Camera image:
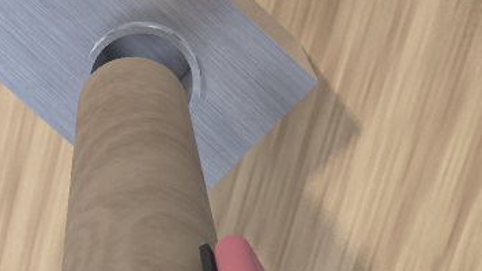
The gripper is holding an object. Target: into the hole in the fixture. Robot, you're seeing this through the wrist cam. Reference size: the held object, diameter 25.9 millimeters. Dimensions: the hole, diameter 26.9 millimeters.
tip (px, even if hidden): (132, 107)
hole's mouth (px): (141, 83)
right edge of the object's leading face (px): (180, 107)
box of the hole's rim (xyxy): [89, 33, 192, 132]
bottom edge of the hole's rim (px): (140, 133)
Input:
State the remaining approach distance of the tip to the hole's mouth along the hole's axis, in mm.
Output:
Can't tell exactly when looking along the axis: about 16 to 43 mm. A side view would help.
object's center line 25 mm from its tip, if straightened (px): (125, 139)
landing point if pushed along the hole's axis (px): (137, 81)
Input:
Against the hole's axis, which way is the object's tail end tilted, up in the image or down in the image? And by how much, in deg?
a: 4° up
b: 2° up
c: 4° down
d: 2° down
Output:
c
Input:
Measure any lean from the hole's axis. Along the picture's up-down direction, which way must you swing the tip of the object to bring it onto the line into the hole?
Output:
Downward
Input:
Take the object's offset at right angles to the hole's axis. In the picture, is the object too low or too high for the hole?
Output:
It's too high in the picture.
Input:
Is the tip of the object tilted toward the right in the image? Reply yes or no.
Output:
no
